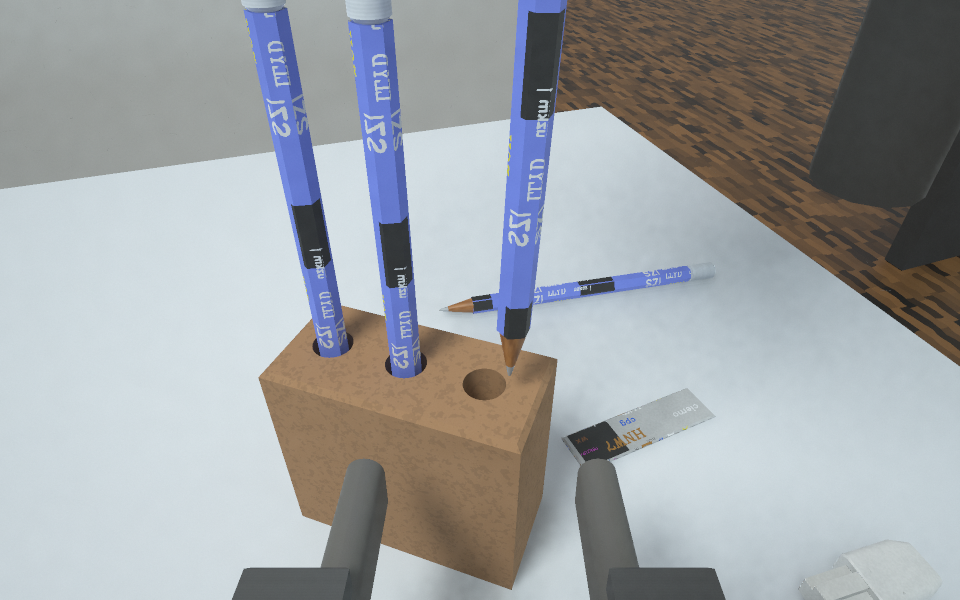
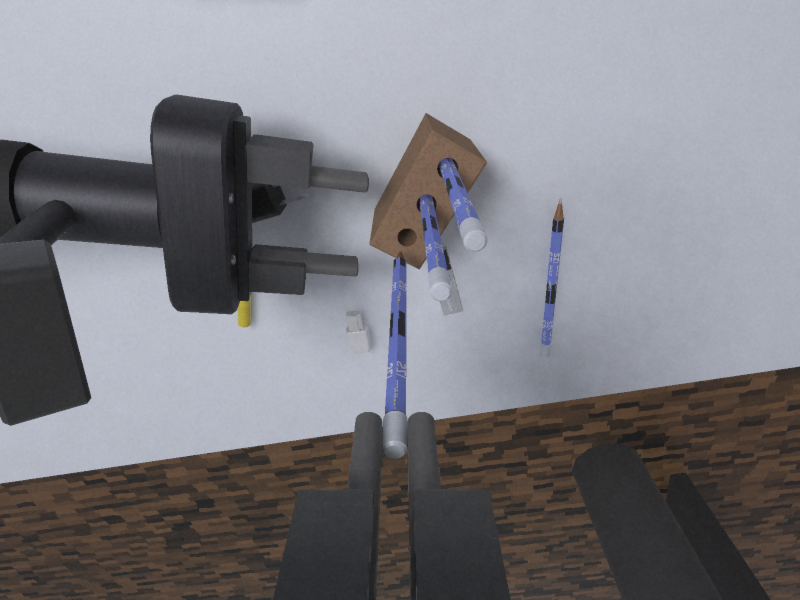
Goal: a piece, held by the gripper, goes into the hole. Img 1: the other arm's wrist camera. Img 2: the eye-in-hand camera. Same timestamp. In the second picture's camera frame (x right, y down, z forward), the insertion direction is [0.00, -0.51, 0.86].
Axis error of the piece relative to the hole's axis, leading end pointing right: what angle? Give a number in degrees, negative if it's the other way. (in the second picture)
0.8
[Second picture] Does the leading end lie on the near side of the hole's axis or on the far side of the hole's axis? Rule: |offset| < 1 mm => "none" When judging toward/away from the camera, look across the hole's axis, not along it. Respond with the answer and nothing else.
Far side
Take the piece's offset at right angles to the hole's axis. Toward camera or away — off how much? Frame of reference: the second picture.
5.7 mm away from the camera.
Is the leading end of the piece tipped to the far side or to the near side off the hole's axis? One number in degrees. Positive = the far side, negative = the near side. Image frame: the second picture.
-1.7
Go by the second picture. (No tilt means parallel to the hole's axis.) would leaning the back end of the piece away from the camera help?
no
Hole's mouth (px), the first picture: [484, 384]
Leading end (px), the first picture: [509, 374]
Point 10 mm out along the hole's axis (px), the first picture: [484, 356]
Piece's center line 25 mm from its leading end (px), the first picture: [516, 296]
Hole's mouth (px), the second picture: [407, 237]
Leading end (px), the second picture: [400, 251]
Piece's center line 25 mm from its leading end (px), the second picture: [399, 271]
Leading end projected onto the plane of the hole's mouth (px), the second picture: [400, 246]
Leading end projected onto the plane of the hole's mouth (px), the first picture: [508, 392]
